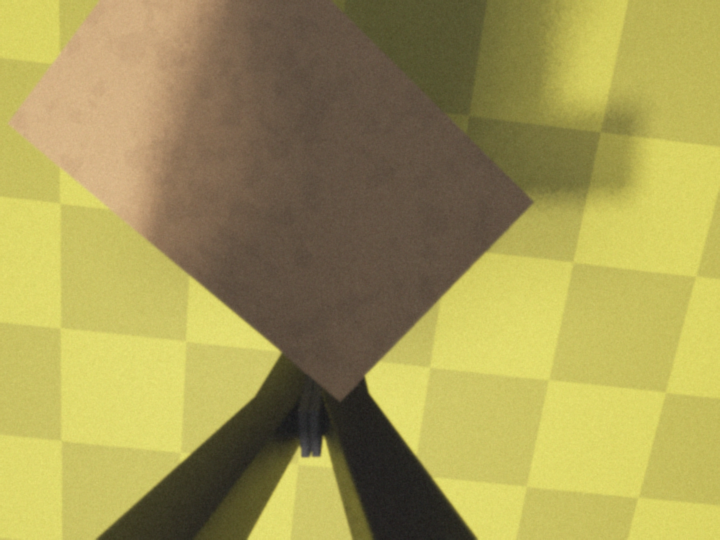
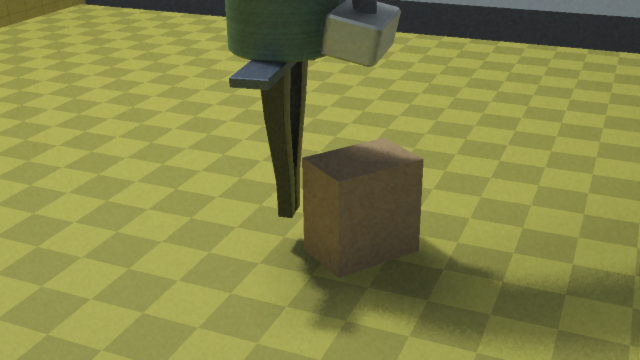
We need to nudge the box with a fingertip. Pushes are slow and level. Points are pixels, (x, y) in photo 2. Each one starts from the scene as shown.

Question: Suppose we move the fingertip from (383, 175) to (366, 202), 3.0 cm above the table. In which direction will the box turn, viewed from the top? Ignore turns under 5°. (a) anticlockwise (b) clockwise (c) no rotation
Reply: b

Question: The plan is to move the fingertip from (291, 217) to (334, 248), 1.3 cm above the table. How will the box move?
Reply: It slides, and turns counterclockwise by about 45° (seen from above).

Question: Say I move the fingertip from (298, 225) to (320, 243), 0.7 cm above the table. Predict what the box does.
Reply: It slides, and turns counterclockwise by about 25° (seen from above).

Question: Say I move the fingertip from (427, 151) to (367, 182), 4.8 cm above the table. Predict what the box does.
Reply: It slides along with almost no turn.
